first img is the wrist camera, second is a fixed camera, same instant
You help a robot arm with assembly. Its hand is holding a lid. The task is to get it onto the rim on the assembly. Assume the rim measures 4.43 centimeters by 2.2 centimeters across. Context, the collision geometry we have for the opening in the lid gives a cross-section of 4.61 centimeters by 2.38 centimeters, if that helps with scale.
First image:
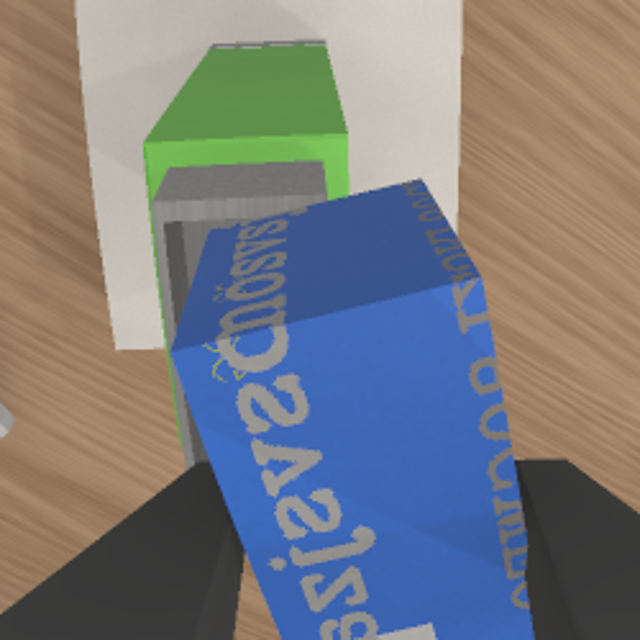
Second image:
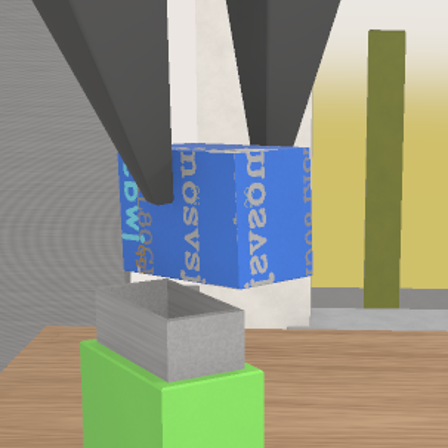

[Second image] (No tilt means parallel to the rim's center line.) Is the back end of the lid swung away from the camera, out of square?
Yes
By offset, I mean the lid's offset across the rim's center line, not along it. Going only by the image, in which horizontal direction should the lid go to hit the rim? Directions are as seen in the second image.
Leftward
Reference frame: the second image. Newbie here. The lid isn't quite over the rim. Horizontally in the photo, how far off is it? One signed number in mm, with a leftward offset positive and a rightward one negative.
-13.2 mm
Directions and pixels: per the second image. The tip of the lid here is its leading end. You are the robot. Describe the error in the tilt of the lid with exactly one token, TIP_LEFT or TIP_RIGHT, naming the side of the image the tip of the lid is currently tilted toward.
TIP_RIGHT
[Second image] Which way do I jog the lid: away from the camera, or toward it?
toward
